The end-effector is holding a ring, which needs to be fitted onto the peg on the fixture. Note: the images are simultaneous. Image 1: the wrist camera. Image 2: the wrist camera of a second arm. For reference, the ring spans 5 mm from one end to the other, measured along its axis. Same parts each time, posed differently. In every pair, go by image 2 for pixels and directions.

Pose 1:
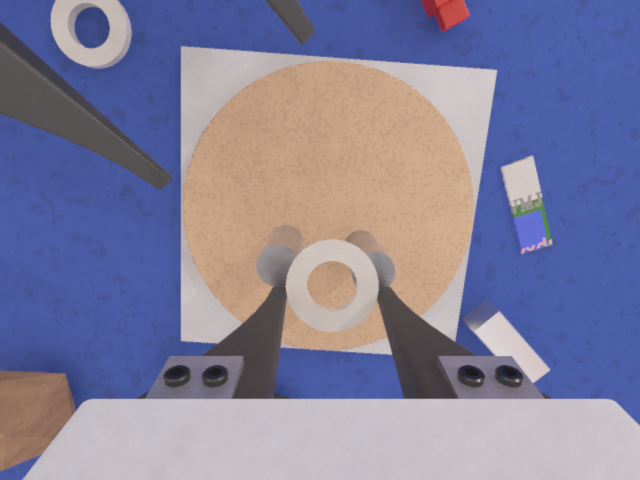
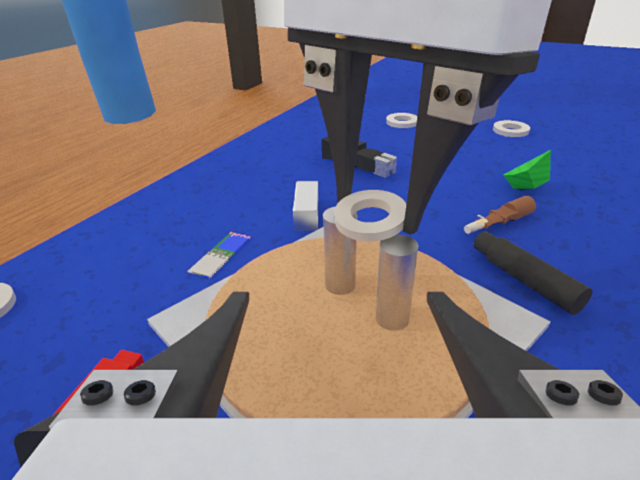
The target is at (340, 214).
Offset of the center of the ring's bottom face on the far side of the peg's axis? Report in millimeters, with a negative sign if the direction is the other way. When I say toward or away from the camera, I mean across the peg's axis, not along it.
-6.7

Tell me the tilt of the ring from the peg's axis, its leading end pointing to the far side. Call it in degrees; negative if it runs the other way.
+6

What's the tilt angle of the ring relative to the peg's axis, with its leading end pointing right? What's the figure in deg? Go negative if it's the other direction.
+5
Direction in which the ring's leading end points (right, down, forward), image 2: [0.11, 0.77, 0.63]

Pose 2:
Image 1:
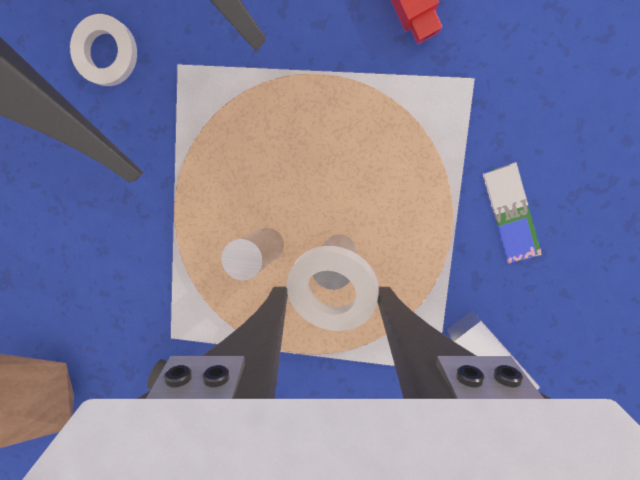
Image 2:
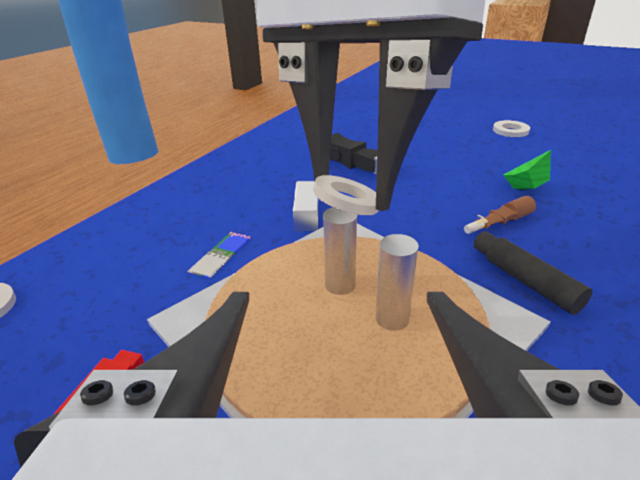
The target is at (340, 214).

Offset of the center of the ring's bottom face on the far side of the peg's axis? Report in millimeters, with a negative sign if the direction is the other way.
+4.4

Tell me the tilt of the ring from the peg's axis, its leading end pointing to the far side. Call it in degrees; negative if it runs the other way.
-9

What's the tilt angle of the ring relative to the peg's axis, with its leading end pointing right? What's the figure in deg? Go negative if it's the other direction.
-18
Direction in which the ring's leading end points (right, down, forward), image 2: [-0.29, 0.86, 0.42]

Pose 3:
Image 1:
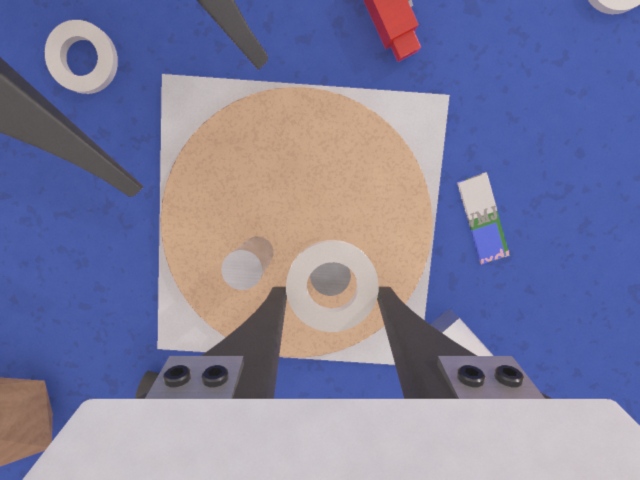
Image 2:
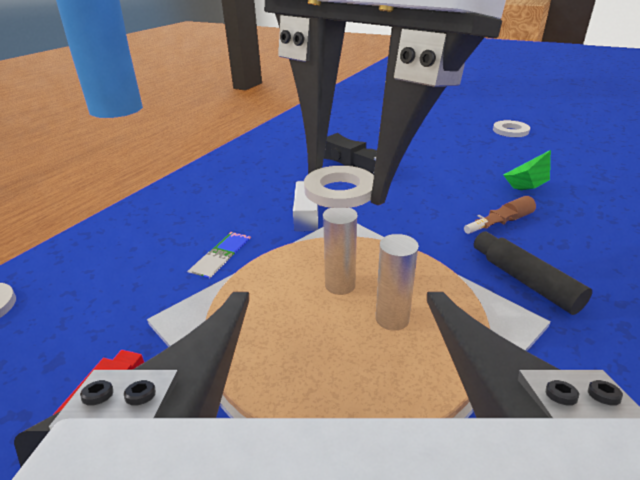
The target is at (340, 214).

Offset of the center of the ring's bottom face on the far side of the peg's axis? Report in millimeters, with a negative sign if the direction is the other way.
0.0

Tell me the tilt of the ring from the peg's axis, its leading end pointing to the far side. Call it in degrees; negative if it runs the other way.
0

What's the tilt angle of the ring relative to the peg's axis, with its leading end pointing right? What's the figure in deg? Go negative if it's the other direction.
0
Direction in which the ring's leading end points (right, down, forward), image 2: [0.03, 0.83, 0.56]

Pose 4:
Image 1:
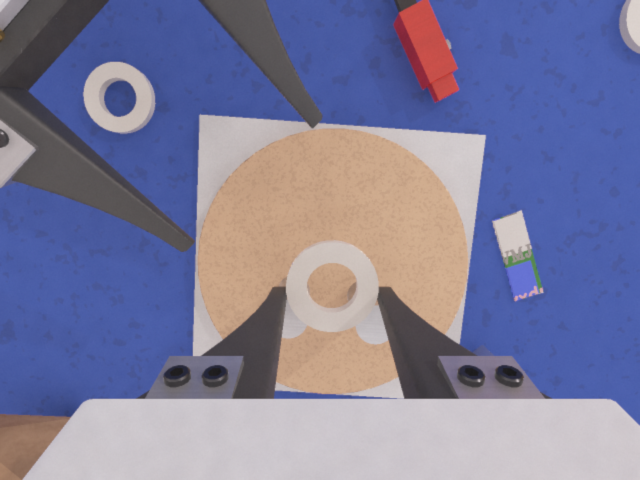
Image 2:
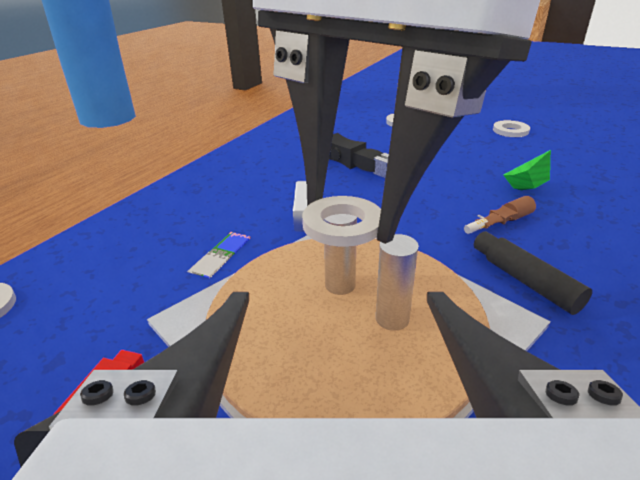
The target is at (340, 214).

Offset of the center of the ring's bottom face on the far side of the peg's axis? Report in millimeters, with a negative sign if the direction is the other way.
-26.3

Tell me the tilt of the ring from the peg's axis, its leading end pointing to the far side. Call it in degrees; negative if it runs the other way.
-1

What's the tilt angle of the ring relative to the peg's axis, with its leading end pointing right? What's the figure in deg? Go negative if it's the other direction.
-1
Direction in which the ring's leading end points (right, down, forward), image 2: [0.01, 0.84, 0.54]

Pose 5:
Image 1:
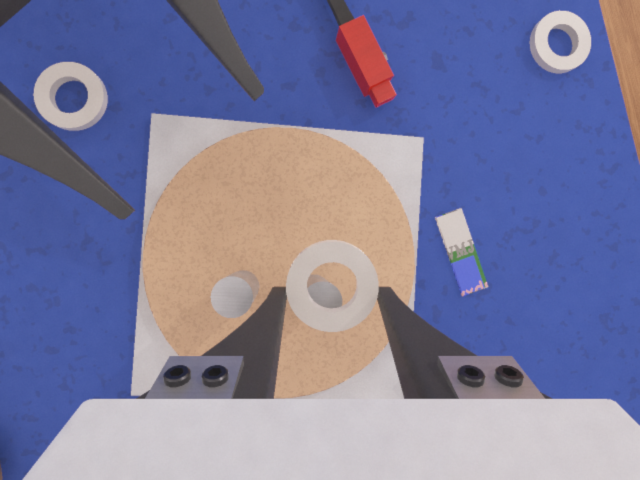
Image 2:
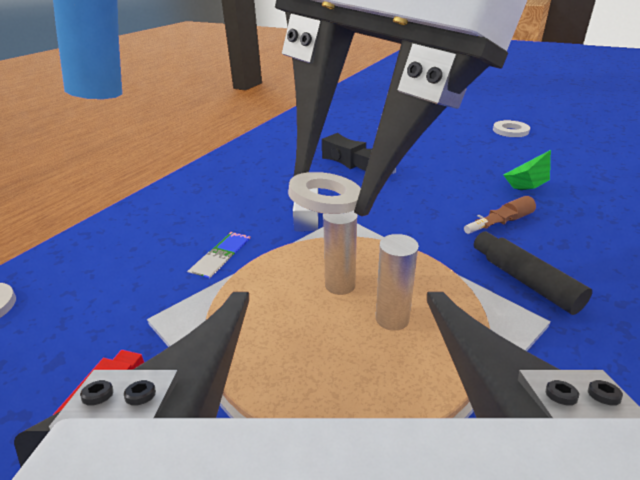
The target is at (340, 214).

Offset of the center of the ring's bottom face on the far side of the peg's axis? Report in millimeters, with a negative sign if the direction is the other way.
-4.4

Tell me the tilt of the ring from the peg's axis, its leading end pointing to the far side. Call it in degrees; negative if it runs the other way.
-3

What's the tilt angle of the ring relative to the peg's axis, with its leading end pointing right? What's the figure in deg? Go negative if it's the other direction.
-10
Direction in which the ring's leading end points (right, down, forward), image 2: [-0.14, 0.85, 0.51]
